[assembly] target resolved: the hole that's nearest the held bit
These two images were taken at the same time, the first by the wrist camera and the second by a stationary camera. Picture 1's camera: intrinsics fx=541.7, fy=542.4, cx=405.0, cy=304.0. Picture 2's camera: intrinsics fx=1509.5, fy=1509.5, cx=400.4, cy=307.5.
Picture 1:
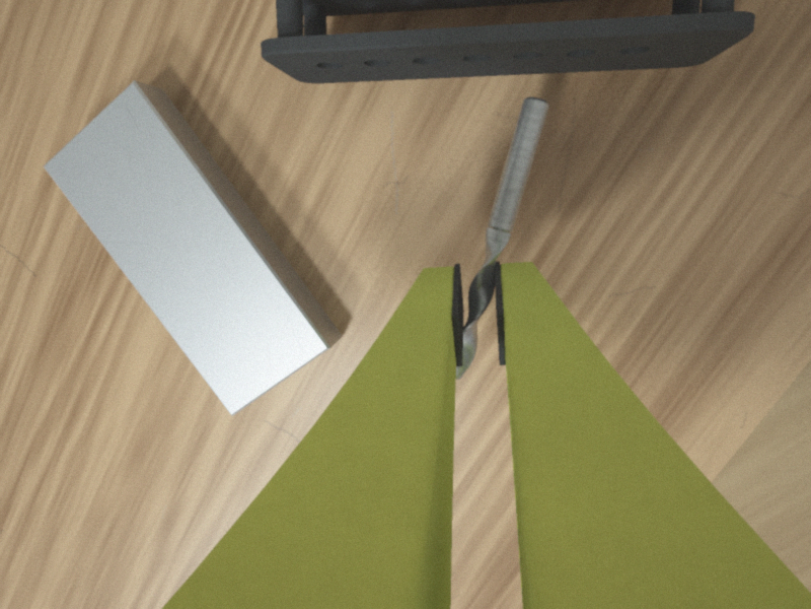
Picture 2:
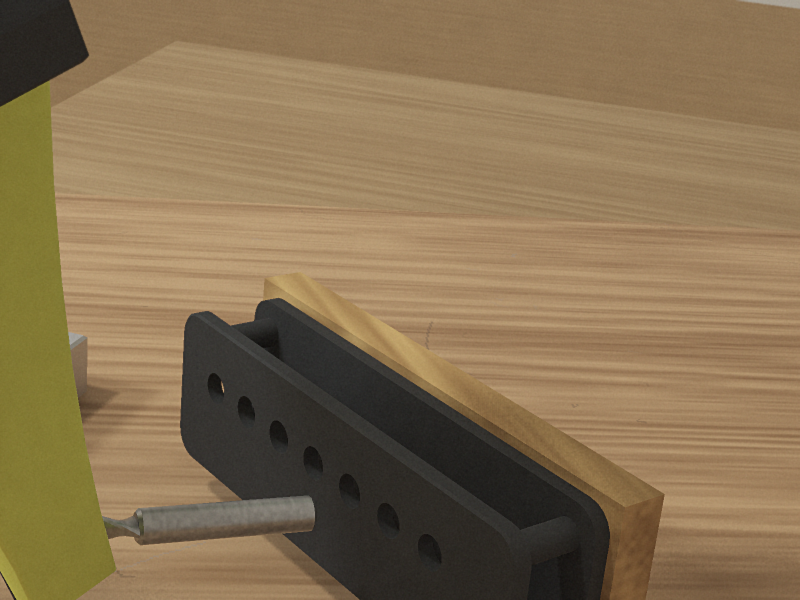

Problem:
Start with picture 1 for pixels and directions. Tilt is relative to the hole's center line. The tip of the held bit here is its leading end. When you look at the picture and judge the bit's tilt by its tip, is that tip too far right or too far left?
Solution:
The tip is too far right.
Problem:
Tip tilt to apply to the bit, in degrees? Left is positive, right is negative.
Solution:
+15°
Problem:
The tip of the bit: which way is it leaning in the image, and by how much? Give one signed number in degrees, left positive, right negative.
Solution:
-15°
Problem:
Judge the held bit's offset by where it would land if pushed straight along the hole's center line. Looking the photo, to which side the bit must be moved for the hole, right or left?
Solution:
Left
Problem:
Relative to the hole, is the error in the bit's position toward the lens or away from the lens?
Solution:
Away from the lens
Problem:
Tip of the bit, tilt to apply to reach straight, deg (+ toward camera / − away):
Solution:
4°
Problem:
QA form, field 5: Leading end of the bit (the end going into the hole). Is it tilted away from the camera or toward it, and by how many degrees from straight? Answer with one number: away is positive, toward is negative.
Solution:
4°
